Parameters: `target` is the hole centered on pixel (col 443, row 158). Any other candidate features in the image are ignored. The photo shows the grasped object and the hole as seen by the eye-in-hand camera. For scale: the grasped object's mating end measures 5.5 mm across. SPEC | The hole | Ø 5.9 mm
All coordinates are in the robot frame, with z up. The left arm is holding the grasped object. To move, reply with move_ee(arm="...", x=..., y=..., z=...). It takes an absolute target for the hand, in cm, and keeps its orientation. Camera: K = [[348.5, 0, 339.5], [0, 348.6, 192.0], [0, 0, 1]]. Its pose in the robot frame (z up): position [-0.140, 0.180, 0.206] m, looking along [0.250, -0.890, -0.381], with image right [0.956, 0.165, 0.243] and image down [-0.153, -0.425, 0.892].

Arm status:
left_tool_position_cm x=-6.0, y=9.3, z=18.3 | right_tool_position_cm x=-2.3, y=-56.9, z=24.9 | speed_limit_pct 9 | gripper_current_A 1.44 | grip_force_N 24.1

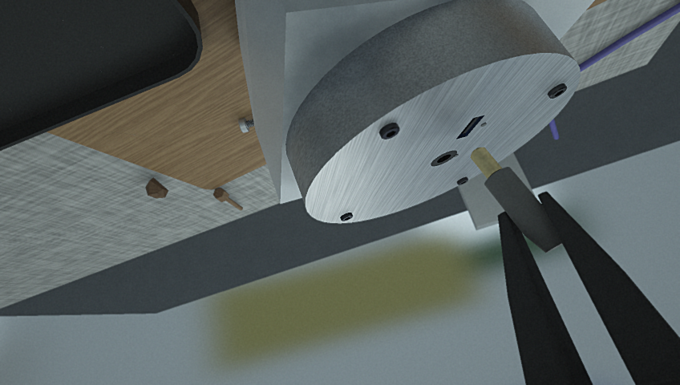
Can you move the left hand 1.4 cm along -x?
move_ee(arm="left", x=-7.4, y=9.3, z=18.3)
